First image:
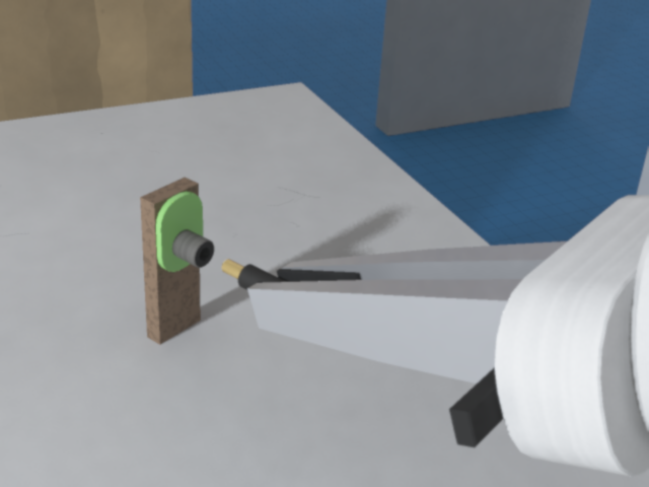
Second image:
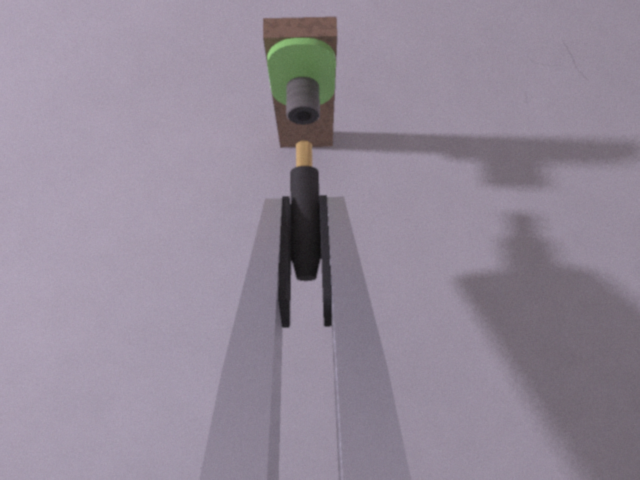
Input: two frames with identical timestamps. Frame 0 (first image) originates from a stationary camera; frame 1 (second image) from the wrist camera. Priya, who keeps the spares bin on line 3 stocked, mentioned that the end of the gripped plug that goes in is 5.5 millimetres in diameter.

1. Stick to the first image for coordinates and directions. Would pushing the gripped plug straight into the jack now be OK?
Yes. It's lined up and straight, so slide it straight in.
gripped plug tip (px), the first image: x=225, y=264
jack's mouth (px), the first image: x=204, y=254
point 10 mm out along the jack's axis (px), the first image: x=223, y=263
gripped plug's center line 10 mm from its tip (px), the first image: x=244, y=274
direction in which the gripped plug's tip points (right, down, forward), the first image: [-0.78, -0.36, 0.51]
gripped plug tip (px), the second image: x=303, y=143
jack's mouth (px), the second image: x=303, y=115
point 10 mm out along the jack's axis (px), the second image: x=303, y=141
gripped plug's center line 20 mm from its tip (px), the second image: x=304, y=197
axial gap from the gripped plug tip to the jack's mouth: 11 mm
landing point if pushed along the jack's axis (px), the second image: x=303, y=116
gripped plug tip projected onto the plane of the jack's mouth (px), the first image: x=204, y=254
